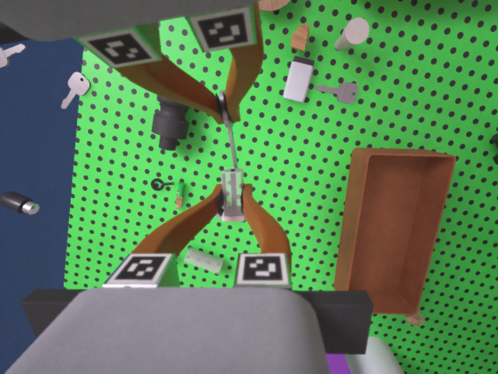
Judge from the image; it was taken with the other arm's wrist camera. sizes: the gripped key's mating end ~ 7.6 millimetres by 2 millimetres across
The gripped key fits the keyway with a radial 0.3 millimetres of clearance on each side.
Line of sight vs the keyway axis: 78°
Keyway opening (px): (232, 170)
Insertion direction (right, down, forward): [0.03, 0.96, 0.27]

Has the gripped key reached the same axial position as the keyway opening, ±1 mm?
Yes
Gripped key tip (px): (236, 168)
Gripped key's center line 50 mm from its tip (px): (224, 92)

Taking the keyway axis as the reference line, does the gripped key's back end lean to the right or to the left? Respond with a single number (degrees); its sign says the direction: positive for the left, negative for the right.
6

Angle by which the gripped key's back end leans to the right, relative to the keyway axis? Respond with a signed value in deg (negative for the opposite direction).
-6

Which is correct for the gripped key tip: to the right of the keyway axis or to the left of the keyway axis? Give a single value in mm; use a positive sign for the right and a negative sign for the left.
2.5

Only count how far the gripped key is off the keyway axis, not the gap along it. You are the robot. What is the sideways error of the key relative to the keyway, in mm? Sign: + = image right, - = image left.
+2.5 mm
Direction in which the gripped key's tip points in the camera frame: [0.14, 0.95, 0.27]

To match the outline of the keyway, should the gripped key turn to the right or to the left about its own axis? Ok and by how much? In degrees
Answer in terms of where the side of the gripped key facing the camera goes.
Can't tell exactly from this view: probably between 32° left and 11° right. A closer look or another angle would help.

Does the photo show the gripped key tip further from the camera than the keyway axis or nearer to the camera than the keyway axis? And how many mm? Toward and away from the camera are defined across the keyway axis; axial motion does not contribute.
Hard to tell from this view: probably between 3.0 mm nearer and 12.0 mm further. A closer look or another angle would help.
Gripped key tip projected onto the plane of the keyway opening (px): (236, 168)
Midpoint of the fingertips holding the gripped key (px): (228, 116)
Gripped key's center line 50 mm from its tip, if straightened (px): (232, 91)

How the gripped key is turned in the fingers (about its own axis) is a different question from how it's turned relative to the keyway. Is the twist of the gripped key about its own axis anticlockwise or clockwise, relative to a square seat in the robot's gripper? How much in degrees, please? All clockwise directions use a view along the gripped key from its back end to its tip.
Unclear from this view: probably between 38° clockwise and 5° anticlockwise. A closer look or another angle would help.
